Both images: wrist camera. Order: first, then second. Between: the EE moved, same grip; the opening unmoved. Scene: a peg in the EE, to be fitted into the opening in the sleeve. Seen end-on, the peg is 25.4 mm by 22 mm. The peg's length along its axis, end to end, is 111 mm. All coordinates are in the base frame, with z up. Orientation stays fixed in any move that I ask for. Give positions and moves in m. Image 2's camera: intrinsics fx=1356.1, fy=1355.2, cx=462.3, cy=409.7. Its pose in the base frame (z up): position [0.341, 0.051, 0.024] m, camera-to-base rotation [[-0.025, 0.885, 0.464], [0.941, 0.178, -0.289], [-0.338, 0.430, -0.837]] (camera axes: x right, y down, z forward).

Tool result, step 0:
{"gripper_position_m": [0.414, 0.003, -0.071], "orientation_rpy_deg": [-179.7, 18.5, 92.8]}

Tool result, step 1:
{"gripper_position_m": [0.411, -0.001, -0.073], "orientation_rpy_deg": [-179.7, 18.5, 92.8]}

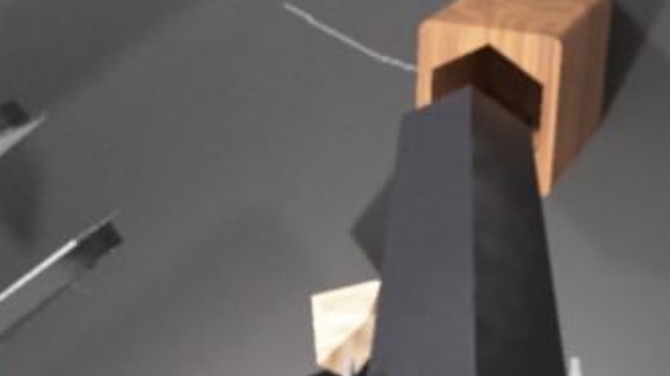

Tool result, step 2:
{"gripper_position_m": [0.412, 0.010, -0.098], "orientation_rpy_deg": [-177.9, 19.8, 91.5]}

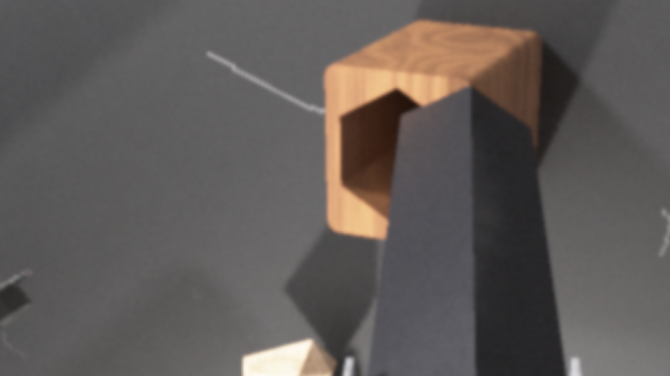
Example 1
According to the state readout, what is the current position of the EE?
[0.412, 0.010, -0.098]
